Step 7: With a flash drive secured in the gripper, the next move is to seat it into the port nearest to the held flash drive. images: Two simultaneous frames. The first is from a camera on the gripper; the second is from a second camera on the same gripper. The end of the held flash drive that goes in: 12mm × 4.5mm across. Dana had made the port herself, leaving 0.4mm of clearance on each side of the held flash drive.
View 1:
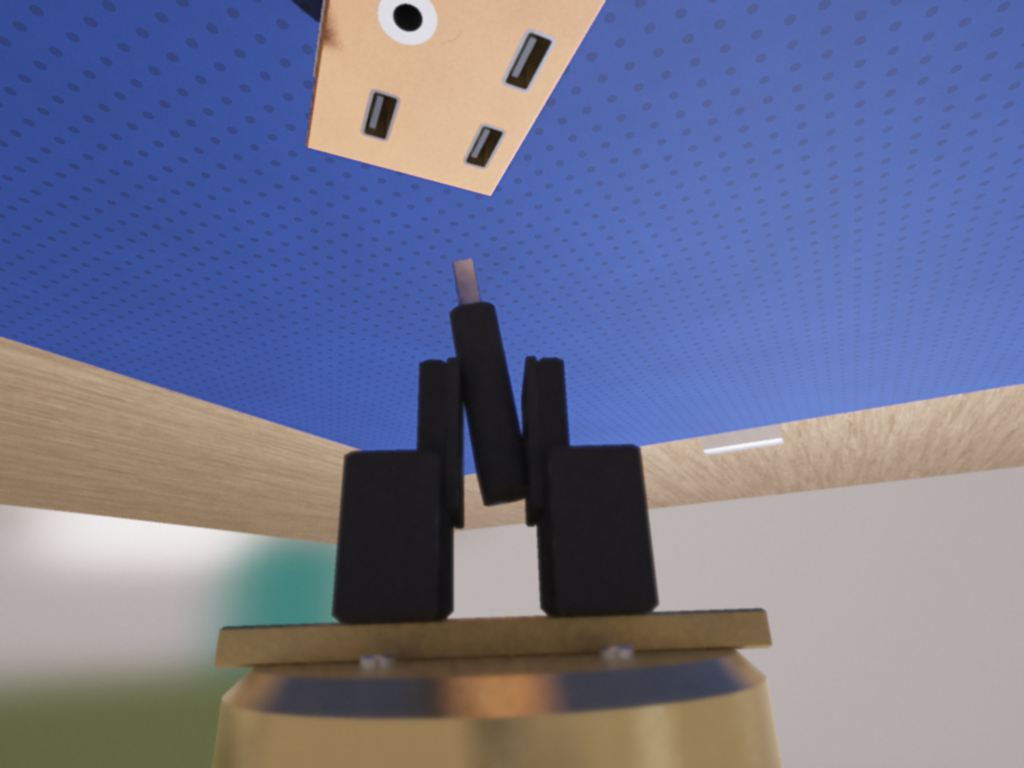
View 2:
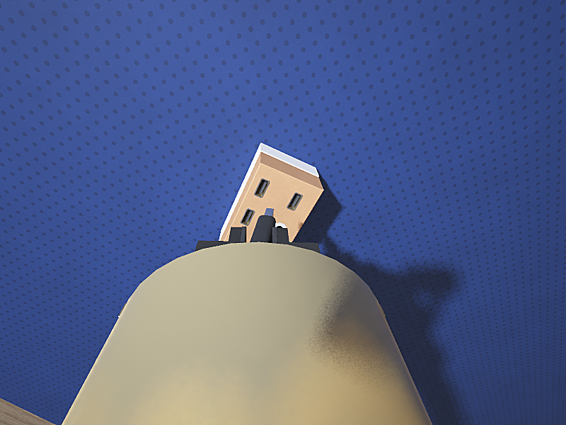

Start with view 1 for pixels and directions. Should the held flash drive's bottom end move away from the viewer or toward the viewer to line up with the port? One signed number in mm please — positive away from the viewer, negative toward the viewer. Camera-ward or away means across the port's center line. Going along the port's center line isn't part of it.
0.3
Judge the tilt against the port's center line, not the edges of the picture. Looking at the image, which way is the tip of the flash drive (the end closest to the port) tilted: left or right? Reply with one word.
left
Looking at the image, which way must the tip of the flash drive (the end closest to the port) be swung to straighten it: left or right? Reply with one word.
right
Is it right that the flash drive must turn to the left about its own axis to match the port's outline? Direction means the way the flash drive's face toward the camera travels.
no
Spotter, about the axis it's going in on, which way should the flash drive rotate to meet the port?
Clockwise
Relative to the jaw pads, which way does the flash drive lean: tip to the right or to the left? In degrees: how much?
left, 9°
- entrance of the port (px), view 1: (483, 147)
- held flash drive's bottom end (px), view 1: (464, 274)
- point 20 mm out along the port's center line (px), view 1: (485, 213)
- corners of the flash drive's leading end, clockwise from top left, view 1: (452, 260), (473, 257), (475, 287), (455, 290)
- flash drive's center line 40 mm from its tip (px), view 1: (496, 446)
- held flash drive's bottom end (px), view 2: (269, 217)
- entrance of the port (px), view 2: (261, 188)
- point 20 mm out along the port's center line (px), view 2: (261, 202)
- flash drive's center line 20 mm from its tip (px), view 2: (264, 237)
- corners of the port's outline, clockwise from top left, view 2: (262, 179), (269, 182), (261, 197), (254, 194)
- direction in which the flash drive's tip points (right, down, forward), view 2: [0.10, -0.50, 0.86]
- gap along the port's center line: 36.7 mm
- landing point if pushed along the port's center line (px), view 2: (268, 189)
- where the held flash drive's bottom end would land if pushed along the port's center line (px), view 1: (463, 146)
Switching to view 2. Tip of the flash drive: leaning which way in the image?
Right
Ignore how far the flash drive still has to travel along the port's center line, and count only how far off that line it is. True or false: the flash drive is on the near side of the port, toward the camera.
False
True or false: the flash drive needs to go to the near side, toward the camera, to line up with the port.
True
